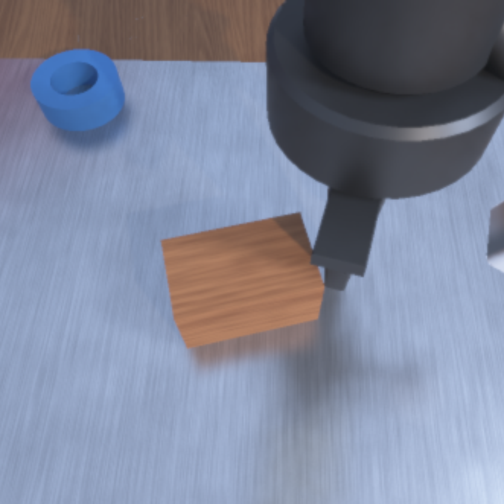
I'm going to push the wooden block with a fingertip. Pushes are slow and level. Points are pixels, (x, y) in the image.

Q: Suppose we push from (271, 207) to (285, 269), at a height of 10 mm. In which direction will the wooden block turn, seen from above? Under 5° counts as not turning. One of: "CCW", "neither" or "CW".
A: CW
